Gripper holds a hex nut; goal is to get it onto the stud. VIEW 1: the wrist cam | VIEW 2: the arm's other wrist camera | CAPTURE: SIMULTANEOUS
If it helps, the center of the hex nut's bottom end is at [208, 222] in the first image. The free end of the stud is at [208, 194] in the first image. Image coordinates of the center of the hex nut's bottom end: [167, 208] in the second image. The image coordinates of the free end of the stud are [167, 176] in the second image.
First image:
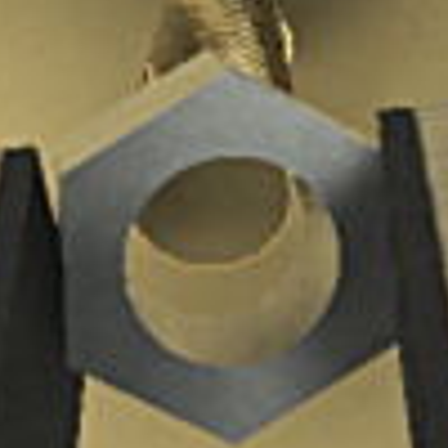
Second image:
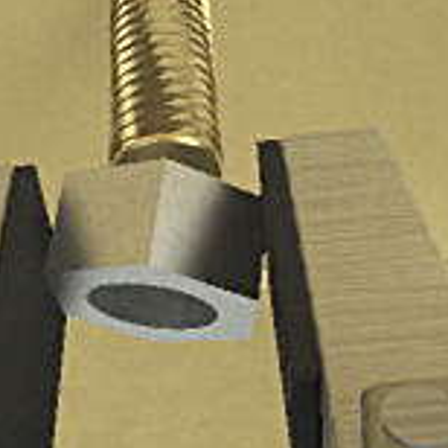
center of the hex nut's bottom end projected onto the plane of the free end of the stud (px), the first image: [210, 194]
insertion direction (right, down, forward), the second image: [-0.03, -0.76, 0.65]
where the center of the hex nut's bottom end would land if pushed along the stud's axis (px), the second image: [165, 177]
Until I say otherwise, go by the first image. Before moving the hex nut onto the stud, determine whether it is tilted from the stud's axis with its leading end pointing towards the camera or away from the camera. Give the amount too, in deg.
14° away
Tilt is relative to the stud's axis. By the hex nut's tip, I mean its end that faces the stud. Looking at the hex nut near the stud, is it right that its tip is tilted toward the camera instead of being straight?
No
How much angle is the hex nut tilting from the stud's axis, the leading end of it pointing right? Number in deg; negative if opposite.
-9
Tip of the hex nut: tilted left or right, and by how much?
Left by 9°
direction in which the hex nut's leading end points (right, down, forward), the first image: [-0.15, -0.17, 0.97]
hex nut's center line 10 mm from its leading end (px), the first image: [232, 261]
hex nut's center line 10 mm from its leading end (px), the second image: [152, 305]
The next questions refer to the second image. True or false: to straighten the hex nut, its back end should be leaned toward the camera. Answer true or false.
true
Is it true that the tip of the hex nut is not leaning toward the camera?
No
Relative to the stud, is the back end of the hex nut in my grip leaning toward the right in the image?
No
